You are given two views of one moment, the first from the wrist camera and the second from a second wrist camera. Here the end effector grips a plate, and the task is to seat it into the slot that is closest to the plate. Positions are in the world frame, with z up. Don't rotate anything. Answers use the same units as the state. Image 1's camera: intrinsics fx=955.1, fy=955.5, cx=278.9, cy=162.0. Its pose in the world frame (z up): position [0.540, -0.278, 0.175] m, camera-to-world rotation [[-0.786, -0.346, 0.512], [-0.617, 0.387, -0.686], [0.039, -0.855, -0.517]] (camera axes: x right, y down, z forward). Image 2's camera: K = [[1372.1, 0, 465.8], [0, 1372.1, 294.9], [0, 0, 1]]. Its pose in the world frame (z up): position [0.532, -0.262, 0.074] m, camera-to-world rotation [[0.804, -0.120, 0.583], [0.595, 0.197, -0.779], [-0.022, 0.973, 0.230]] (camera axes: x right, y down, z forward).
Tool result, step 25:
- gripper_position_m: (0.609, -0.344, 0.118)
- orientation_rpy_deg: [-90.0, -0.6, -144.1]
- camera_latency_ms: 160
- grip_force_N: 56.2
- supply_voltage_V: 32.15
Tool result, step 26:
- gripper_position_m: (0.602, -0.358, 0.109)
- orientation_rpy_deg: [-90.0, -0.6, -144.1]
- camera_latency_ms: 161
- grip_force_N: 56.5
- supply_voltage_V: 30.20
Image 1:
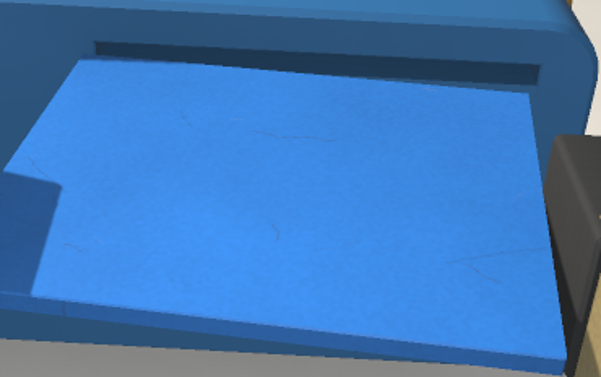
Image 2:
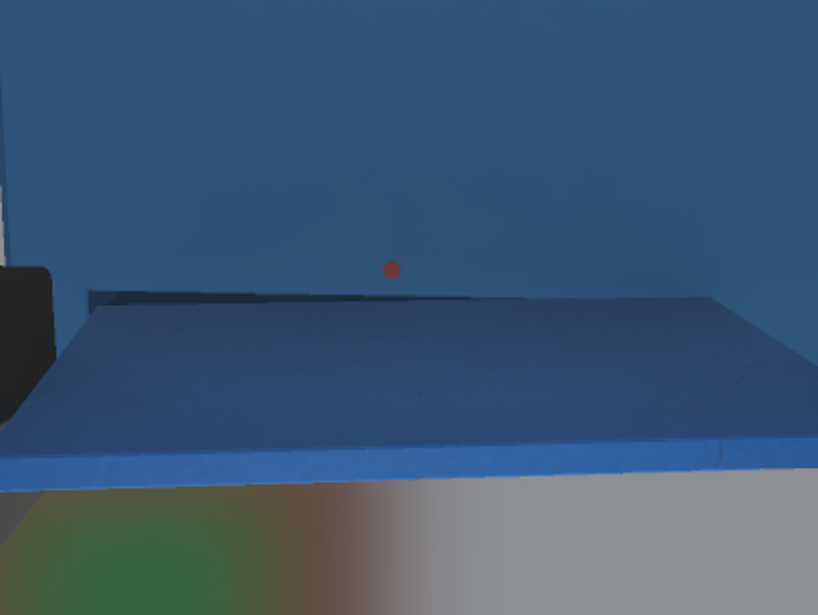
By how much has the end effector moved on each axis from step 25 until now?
(-0.007, -0.014, -0.009)
